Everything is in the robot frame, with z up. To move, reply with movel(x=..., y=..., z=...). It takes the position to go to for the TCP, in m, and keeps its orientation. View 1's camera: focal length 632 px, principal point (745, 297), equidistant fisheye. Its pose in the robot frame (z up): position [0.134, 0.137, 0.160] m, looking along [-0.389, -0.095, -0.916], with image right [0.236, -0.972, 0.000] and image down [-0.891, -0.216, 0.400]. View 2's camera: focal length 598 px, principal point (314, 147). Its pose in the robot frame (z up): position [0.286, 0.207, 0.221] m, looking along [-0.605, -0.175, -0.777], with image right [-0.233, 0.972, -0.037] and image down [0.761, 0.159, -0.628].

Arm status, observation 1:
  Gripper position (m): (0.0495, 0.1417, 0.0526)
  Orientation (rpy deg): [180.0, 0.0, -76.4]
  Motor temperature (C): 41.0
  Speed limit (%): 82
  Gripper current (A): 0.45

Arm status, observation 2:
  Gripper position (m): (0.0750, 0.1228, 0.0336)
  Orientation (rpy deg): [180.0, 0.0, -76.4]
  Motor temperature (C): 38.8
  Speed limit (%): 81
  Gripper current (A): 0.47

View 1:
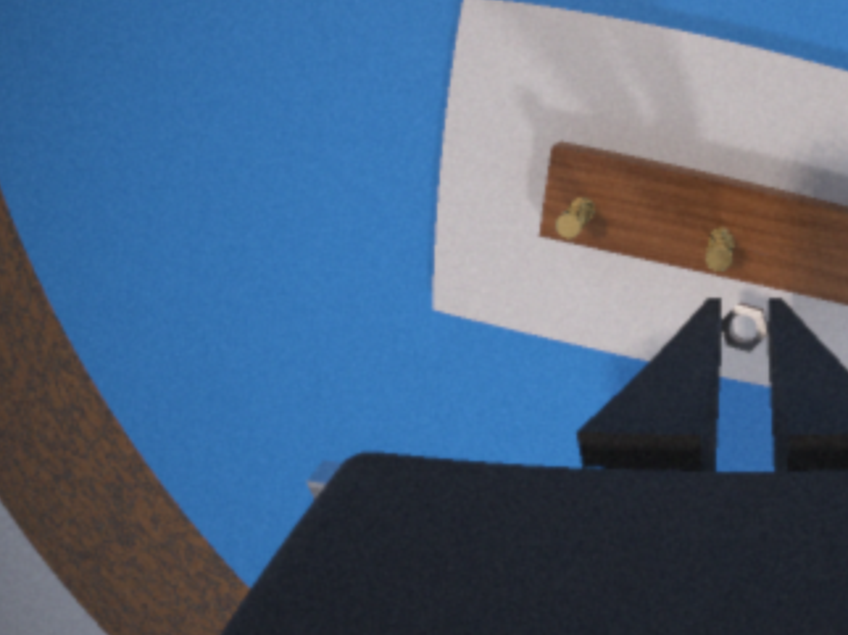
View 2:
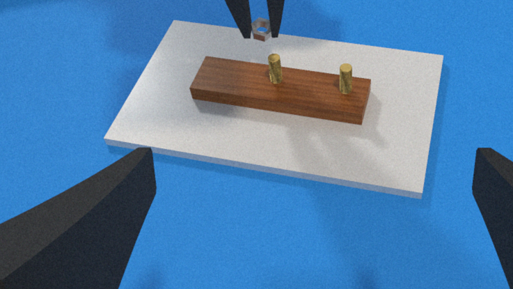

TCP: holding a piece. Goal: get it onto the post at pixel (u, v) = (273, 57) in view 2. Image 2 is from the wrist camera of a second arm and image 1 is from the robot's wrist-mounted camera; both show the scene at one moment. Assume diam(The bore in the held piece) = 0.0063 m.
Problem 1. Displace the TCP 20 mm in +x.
movel(x=0.0950, y=0.1228, z=0.0336)

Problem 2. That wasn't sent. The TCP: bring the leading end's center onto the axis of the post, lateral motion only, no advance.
movel(x=0.0879, y=0.1323, z=0.0336)
